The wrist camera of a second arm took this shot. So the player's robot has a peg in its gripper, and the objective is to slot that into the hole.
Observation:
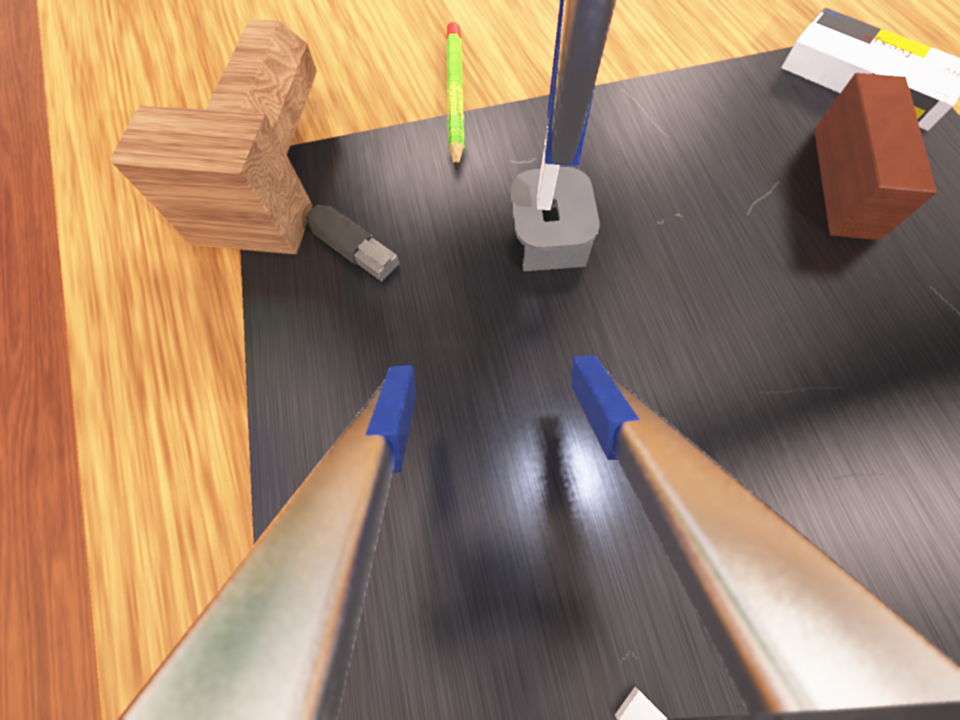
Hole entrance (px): [550, 210]
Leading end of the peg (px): [544, 198]
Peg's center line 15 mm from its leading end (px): [548, 175]
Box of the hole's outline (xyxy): [540, 198, 560, 222]
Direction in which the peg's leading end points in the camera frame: [0.02, 0.26, 0.97]
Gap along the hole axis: 7 mm
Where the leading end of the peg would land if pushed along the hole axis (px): [542, 210]

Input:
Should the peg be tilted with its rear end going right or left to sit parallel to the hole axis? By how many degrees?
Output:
2 degrees left

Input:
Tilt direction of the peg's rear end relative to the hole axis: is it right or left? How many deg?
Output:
2 degrees right

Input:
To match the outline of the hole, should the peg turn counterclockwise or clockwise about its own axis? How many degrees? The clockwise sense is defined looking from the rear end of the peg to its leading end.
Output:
10 degrees counterclockwise

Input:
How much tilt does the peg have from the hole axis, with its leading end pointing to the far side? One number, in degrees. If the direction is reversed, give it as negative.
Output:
+8

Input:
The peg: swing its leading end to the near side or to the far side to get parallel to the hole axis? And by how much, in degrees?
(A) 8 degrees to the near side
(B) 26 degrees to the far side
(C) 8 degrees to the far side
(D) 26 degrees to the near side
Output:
A
